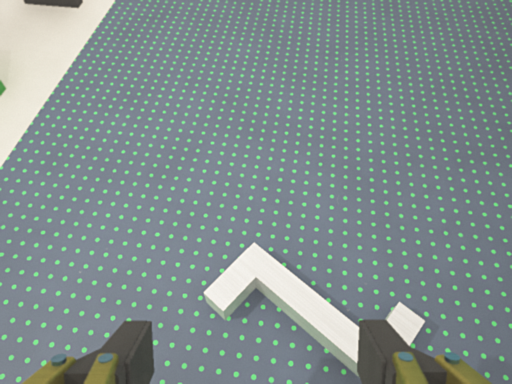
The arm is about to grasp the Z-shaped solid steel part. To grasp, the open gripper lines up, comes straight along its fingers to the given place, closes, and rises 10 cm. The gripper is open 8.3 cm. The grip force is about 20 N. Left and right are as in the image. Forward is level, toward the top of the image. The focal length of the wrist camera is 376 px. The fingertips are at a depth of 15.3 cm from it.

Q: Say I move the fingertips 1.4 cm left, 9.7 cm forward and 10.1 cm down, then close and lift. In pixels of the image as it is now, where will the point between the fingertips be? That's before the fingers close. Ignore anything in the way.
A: (237, 244)

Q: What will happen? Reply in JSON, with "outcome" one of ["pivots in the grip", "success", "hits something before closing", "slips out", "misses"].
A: {"outcome": "slips out"}

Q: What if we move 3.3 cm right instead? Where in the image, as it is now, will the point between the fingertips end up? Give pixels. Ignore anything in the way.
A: (335, 345)
